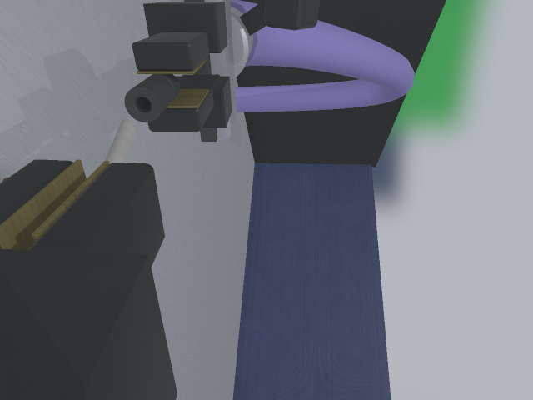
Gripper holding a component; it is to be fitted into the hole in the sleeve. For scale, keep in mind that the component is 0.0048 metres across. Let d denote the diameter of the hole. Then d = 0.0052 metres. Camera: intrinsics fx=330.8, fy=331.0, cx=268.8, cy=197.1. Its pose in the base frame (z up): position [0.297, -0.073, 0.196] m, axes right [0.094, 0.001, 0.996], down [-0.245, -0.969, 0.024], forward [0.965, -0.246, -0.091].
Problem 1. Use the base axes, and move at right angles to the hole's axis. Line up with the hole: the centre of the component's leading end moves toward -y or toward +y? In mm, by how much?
+y, 2 mm
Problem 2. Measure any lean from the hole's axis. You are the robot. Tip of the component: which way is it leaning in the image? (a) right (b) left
b
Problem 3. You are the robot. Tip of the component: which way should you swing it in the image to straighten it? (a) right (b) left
a
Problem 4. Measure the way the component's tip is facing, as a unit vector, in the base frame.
[0.85, 0.50, -0.18]
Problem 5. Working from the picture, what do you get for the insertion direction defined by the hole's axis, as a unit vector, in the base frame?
[0.95, 0.30, -0.08]
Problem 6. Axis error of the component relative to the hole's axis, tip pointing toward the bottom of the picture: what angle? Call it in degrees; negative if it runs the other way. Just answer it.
-12
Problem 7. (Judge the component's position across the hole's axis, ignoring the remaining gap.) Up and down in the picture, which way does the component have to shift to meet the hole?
Up
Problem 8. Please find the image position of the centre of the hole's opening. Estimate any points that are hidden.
(142, 105)
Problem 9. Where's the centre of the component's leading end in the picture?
(128, 125)
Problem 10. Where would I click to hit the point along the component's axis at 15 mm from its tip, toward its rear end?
(117, 154)
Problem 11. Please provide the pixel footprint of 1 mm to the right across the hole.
3.0
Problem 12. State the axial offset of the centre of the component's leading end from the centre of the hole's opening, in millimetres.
13 mm
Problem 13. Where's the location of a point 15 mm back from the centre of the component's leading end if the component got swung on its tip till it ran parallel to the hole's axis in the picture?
(107, 144)
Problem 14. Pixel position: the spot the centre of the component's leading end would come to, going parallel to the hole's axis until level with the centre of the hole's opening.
(142, 112)
